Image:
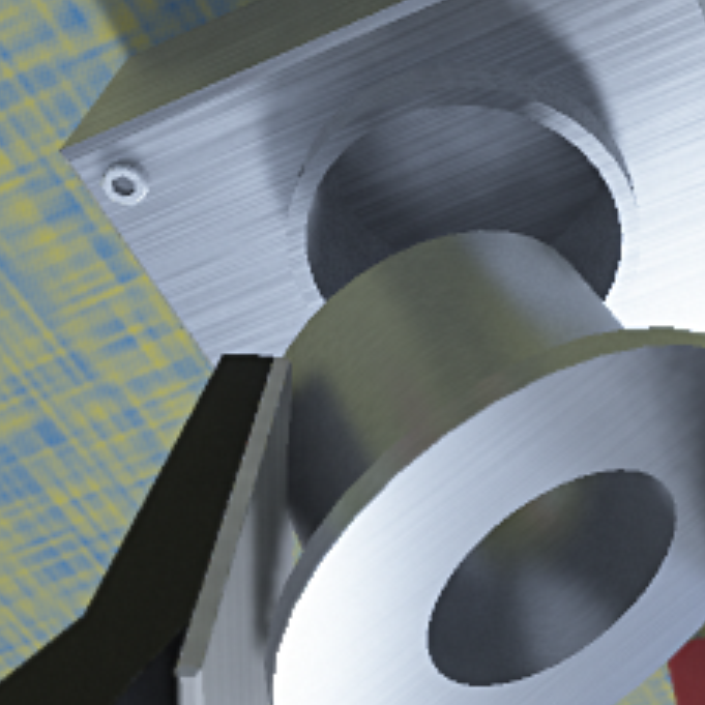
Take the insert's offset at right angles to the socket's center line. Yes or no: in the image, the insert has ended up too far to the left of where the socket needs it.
Yes
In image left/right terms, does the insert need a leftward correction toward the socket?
No
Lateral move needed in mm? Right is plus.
2.1 mm
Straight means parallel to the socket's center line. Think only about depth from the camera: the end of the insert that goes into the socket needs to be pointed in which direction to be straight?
Away from the camera
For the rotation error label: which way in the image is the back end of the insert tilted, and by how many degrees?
Right, 26.9°
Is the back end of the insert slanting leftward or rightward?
It slants rightward.
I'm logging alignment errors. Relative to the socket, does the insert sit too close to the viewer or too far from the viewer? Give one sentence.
It sits too far from the viewer.
